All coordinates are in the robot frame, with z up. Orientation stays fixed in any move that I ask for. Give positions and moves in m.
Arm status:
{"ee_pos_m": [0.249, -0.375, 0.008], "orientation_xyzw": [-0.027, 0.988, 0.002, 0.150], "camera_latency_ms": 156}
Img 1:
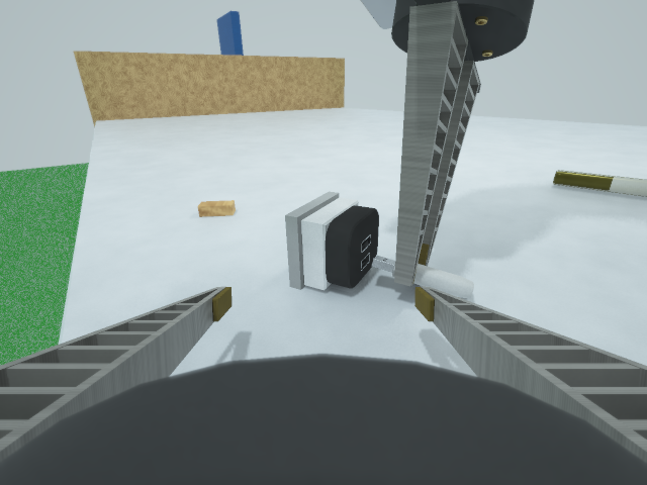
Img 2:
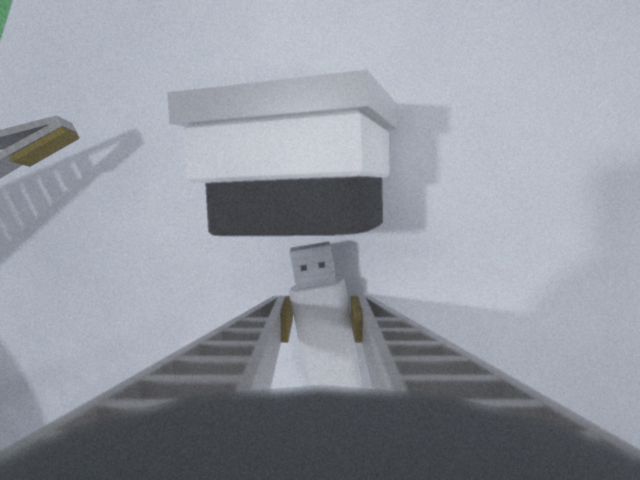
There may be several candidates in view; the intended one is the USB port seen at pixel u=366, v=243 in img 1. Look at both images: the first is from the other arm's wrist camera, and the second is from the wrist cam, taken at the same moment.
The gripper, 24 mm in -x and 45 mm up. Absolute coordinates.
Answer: [0.225, -0.375, 0.053]
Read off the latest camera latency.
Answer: 156 ms
